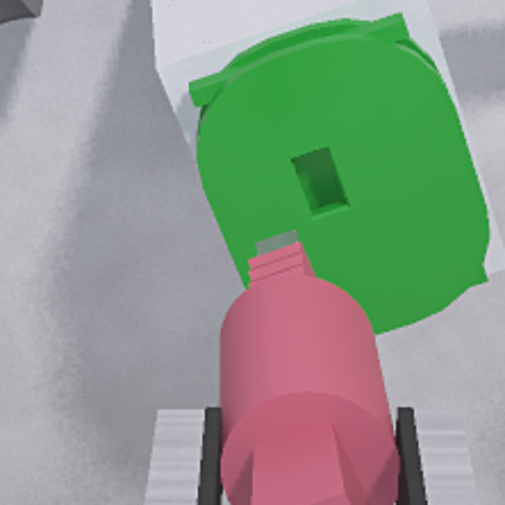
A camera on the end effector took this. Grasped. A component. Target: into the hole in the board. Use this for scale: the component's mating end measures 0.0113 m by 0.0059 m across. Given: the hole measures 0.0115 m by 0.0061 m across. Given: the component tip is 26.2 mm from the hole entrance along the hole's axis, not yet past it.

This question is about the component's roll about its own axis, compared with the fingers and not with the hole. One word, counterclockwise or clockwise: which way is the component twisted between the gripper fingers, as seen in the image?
counterclockwise
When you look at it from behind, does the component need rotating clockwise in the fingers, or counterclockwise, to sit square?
clockwise
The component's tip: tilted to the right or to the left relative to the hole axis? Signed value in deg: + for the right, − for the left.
0
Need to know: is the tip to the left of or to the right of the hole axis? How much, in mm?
left, 6.4 mm
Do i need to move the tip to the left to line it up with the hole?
no
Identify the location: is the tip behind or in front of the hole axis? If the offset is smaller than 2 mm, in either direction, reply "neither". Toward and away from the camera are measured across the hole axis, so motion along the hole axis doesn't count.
in front
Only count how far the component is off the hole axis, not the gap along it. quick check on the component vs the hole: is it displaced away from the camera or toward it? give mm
toward the camera, 3.1 mm
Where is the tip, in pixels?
[288, 265]
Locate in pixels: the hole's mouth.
[319, 184]
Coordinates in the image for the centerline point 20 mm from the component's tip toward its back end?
[298, 354]
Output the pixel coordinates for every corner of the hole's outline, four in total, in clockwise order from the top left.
[291, 161], [326, 149], [347, 206], [312, 217]
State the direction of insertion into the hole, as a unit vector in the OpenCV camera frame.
[-0.06, -0.36, 0.93]
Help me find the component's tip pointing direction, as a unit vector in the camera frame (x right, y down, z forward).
[-0.06, -0.36, 0.93]
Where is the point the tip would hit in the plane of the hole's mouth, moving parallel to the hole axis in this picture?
[279, 173]
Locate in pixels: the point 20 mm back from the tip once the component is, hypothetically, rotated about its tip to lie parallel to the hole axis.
[298, 354]
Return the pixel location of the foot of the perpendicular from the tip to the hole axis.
[335, 276]
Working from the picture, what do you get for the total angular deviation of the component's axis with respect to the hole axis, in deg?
0 deg
